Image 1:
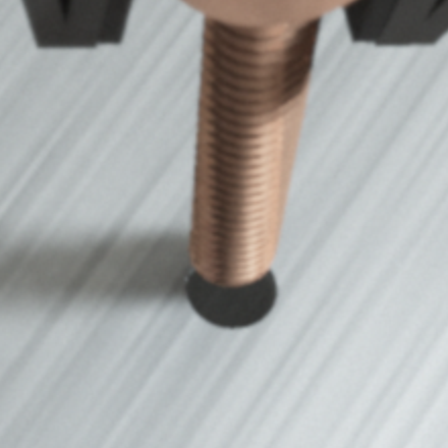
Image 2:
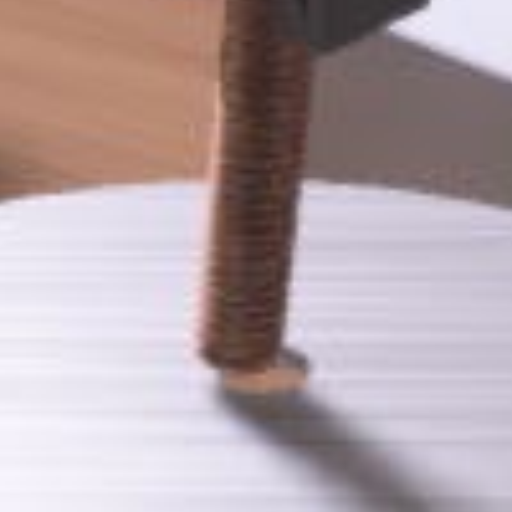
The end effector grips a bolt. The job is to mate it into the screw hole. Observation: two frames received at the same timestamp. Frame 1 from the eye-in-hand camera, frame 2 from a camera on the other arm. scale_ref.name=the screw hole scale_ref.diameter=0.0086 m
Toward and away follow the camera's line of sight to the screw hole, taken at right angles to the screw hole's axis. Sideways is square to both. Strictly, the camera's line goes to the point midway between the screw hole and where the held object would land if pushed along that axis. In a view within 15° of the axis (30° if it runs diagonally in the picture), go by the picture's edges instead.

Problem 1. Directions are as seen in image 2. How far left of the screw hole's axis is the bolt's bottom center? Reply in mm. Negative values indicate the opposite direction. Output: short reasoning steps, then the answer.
Bottom at (237, 351), screw hole at (263, 368)
Gap along the axis ≈ 2.6 mm
Pushed straight in, it lands at (238, 378)
Its miss has a component of 24.9 px left
Scale that way ≈ 11.48 px/mm
Offset = 24.9 / 11.48 = 2.2 mm
Answer: 2.2

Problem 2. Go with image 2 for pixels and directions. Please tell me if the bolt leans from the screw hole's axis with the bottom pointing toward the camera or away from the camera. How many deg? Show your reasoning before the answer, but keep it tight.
If it were straight, the bolt would be seen about 61° from end-on
It's seen about 56° from end-on
Its top leans 61 - 56 = 5° toward the camera, so its bottom points away from the camera
Answer: Away, 5°

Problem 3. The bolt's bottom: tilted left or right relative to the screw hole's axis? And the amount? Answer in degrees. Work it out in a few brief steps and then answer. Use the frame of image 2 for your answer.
Bottom at (237, 351)
30 mm back along its center line: (269, 50)
If it were straight, that would be at (226, 33)
The difference has a component of 42.3 px right
At about 12.2 px/mm, that's 42.3 / 12.2 = 3.5 mm
Its top leans asin(3.5 / 30) = 7° that way, so its bottom points left
Answer: Left, 7°

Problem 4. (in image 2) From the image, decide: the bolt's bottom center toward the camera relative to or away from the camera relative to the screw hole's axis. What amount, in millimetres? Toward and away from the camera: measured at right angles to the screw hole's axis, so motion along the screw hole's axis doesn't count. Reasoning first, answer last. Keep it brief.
Image 2: bottom at (237, 351), screw hole at (263, 368)
Image 1: bottom at (232, 249), screw hole at (231, 288)
Let g be the gap along the axis, d the offset away from image 2's camera, and s the offset to the right in image 2
s ≈ -2.2 mm
In image 2 it looks 1.5 mm out along the axis: 0.87 g + 0.49 d = 1.5
In image 1 it looks -1.3 mm across the axis (right is positive): 1.0 d - 0.1 s = -1.3
Solving: g = 2.6 mm, d = -1.5 mm
Answer: Toward, 1.5 mm

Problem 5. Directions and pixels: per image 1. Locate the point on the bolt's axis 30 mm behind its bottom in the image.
(257, 54)

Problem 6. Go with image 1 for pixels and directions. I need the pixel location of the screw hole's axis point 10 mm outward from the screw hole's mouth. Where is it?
(255, 232)

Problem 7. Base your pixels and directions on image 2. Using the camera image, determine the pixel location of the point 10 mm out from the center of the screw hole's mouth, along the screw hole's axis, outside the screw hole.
(260, 267)

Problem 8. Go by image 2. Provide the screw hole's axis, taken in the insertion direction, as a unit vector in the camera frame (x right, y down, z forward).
[0.02, 0.87, 0.49]

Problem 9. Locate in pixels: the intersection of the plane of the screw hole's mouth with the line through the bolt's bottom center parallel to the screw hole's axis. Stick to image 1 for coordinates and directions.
(226, 264)

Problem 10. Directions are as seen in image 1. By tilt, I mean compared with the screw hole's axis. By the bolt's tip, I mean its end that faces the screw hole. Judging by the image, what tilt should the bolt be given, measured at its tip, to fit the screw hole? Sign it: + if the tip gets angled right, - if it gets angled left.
-6°
